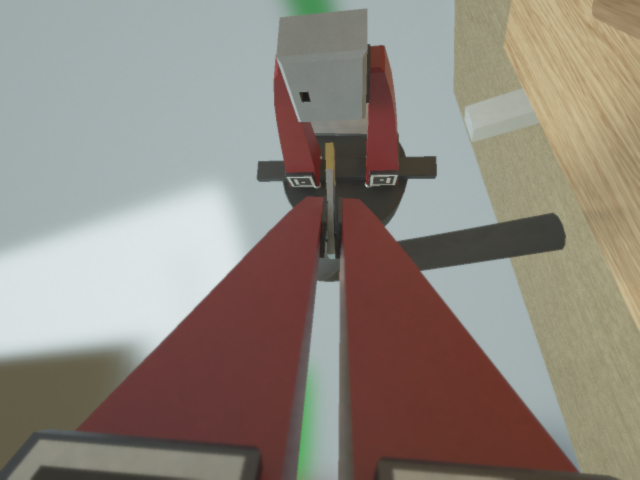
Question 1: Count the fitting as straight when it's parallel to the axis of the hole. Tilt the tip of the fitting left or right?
Right
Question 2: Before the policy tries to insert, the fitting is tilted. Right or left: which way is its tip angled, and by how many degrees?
Left, 3 degrees
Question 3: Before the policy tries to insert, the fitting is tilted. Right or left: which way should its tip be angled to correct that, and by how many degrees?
Right, 3 degrees
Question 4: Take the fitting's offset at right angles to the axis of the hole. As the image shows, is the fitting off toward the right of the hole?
Yes
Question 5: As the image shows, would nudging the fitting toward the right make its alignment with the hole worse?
Yes
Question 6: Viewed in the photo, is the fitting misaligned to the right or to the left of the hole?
Right
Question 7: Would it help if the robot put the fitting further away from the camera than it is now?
Yes
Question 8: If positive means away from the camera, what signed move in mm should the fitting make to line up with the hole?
+8.2 mm
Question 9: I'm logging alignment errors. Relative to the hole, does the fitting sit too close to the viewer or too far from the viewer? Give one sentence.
It sits too close to the viewer.
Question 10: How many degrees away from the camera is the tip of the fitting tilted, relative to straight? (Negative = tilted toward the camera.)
3°
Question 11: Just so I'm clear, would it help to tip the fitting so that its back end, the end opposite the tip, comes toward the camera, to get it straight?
No
